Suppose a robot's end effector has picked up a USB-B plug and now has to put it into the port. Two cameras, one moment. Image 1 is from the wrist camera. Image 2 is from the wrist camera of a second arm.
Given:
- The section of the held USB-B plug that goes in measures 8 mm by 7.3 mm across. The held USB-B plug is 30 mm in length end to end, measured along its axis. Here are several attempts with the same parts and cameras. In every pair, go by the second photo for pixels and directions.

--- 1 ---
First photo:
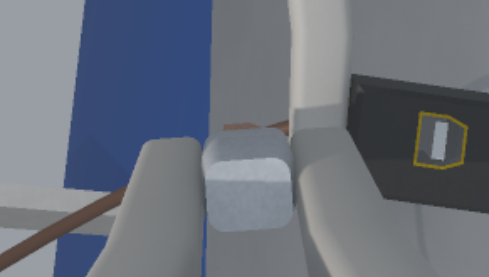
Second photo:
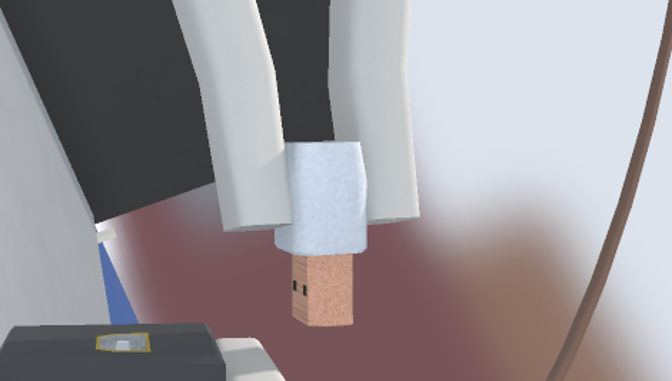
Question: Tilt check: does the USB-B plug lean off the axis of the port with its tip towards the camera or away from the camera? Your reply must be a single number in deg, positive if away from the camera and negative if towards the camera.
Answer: 0
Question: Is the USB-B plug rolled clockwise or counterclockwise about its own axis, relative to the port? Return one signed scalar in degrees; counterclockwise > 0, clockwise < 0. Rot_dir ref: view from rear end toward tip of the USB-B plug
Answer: 12
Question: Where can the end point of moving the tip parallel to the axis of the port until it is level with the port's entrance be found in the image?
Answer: (320,329)
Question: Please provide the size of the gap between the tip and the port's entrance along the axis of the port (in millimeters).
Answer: 1.6

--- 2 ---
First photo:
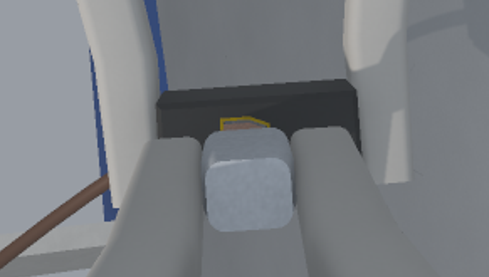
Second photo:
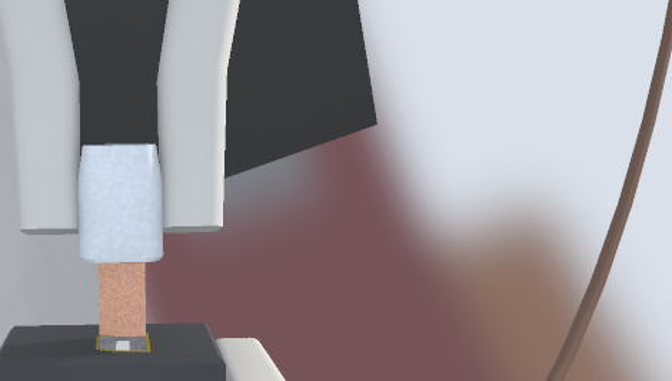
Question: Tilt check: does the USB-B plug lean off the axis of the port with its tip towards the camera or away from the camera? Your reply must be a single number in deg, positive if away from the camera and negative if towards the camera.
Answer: 0
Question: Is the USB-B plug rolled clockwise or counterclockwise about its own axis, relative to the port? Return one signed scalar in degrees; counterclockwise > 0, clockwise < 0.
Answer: 0
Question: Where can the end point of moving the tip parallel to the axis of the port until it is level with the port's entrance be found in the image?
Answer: (122,342)
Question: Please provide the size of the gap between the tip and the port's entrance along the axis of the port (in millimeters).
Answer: 2.0

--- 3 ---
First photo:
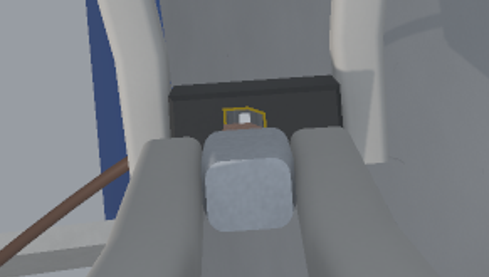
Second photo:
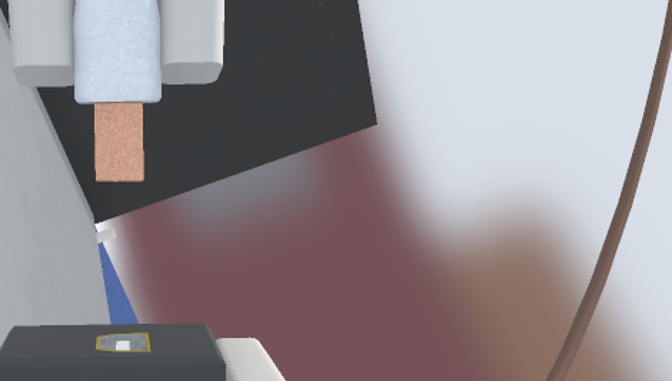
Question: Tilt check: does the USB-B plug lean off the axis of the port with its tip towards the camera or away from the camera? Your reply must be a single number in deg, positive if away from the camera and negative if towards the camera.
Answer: 0
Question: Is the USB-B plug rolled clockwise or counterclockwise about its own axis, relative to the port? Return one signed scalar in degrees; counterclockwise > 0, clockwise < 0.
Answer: 0
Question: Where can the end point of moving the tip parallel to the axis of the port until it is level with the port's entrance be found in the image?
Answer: (122,347)
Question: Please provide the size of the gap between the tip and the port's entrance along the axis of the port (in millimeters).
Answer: 26.5
